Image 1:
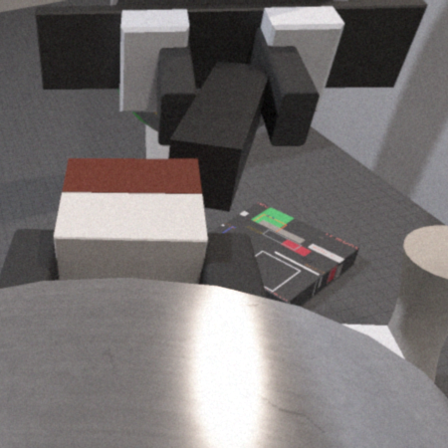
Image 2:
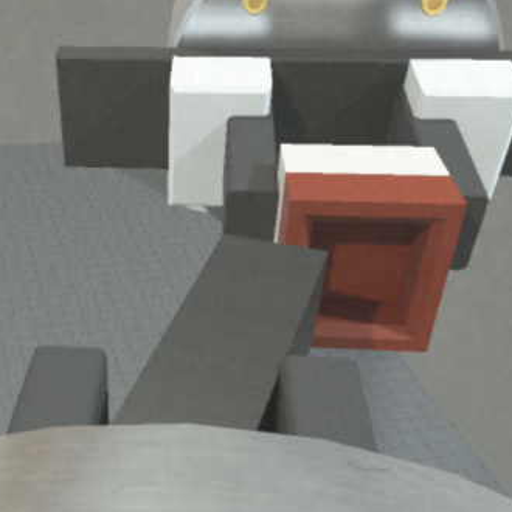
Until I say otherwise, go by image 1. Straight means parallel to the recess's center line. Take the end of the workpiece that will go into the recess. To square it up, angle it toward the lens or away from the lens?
Away from the lens
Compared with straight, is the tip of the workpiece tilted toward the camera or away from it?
The tip is tilted 8° toward the camera.
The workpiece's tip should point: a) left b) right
b
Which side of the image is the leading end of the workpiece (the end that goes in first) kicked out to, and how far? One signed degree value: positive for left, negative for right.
16°
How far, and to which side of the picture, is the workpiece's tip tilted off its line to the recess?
16° to the left
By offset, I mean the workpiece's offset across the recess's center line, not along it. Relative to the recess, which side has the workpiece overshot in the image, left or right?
Right
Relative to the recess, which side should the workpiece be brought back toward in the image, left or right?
Left
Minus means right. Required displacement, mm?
15.1 mm
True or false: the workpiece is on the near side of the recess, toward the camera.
True
